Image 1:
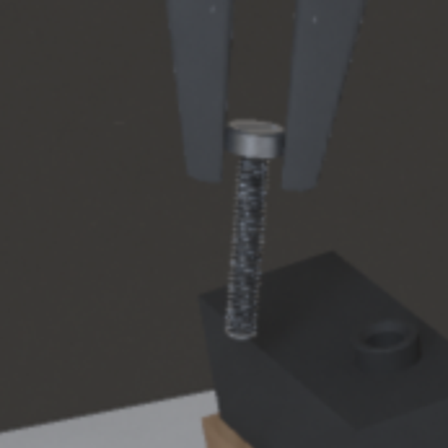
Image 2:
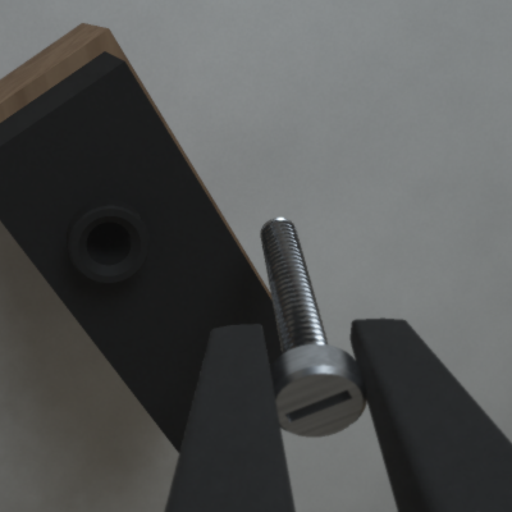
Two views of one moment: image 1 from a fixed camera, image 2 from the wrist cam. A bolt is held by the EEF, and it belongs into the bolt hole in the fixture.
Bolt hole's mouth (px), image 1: (384, 334)
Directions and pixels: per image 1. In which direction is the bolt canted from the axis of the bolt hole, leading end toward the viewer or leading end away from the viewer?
Toward
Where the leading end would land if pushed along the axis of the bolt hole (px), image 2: (272, 227)
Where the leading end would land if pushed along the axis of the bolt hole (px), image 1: (243, 347)
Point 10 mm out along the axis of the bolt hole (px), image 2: (117, 267)
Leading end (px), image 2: (278, 232)
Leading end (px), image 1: (240, 334)
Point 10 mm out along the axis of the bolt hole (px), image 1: (377, 287)
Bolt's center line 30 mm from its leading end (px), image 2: (305, 351)
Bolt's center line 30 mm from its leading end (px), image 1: (252, 179)
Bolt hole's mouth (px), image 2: (109, 246)
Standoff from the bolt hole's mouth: 2.8 mm
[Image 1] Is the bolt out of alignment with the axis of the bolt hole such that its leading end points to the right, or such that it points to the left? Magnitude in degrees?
Left, 13.2°
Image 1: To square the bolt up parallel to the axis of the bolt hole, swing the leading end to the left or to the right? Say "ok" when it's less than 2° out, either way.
Right
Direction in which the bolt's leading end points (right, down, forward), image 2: [0.03, -0.58, 0.82]
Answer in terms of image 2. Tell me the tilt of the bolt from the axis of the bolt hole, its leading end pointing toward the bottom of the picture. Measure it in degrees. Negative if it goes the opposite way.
-13.5
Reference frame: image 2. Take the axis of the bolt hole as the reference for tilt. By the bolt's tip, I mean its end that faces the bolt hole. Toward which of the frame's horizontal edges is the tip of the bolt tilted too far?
Toward the top edge
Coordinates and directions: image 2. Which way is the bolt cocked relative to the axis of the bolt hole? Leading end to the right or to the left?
Right
